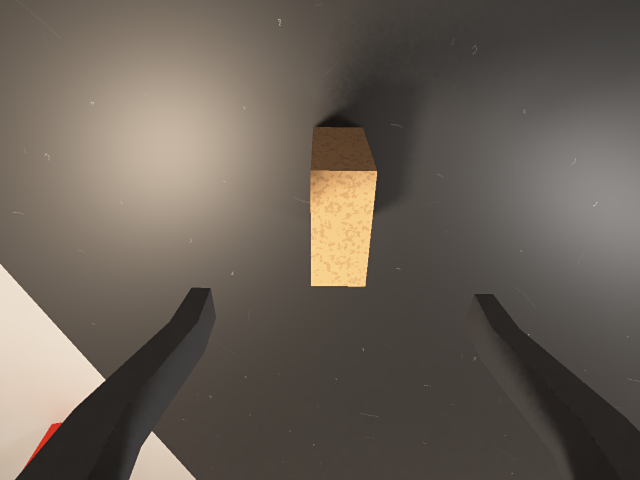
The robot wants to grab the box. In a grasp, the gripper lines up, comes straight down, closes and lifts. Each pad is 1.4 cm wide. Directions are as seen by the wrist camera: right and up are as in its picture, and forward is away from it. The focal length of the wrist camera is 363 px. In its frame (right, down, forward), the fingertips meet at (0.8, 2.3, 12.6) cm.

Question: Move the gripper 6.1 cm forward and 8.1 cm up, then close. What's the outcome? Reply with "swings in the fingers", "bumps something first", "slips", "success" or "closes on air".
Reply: success

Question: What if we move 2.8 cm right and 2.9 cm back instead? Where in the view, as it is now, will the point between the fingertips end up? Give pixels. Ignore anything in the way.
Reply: (454, 326)

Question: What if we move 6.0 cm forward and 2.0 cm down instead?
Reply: (334, 323)
